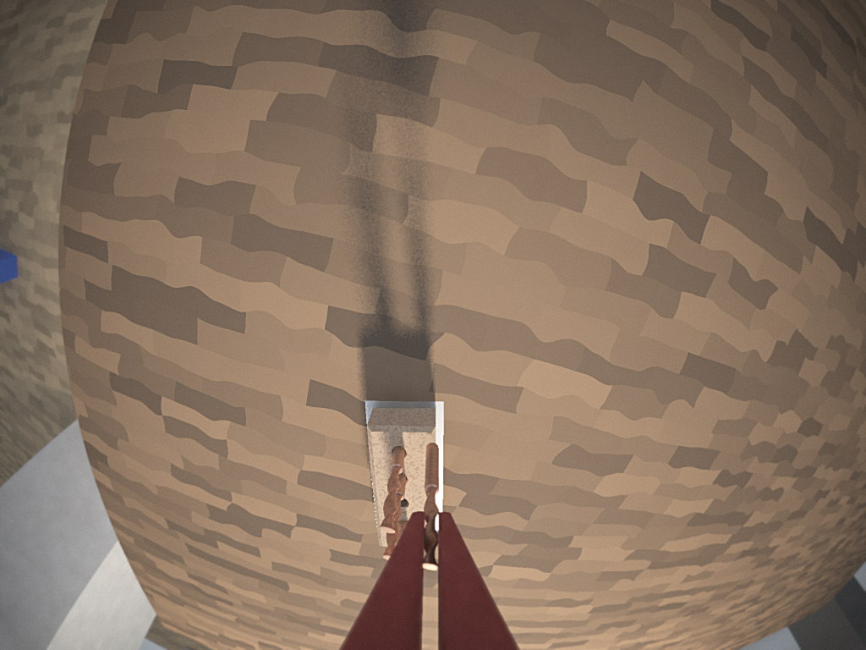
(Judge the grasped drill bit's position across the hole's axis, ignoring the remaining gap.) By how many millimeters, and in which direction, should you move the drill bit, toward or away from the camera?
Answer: 29 mm away from the camera
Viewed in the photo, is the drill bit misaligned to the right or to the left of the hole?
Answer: Right
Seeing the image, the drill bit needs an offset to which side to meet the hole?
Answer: The left
